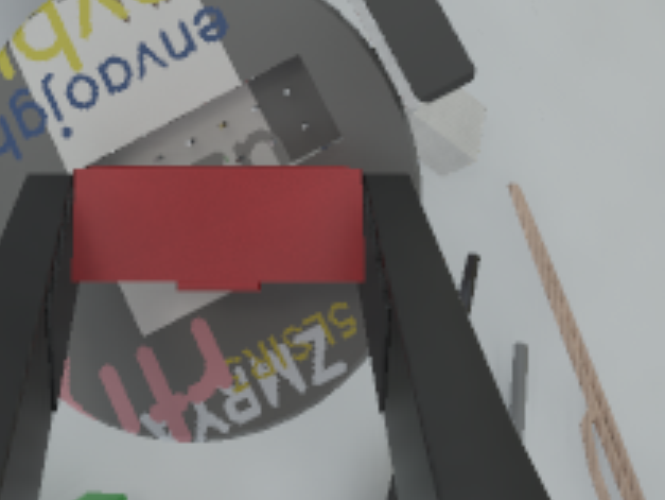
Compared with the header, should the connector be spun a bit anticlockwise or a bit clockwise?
anticlockwise
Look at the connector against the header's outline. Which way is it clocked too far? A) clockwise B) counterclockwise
A
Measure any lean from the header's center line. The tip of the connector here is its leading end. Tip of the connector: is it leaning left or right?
Left.
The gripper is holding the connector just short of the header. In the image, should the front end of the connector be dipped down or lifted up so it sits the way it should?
up
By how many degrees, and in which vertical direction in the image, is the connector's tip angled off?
4.2° down
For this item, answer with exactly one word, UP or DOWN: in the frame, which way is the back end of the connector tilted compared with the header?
UP
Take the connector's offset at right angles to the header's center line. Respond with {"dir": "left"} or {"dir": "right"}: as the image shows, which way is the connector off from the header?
{"dir": "right"}
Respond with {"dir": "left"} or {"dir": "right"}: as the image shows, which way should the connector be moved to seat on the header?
{"dir": "left"}
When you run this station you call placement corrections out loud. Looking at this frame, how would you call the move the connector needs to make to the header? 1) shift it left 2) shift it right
1
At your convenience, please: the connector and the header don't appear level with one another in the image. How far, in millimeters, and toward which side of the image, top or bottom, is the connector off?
Toward the bottom, 8.6 mm
